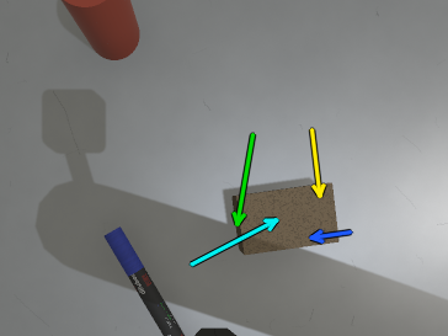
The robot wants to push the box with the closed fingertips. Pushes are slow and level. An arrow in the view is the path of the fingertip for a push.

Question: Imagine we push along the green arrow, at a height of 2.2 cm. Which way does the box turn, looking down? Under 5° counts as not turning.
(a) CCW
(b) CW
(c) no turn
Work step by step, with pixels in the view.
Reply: The push goes from (252, 134) to (237, 223).
In the view, it goes mostly down.
The center of mass is at (282, 217).
The push's line passes left of the center of mass.
Pushing down, left of the center of mass, turns it counterclockwise.
Answer: a
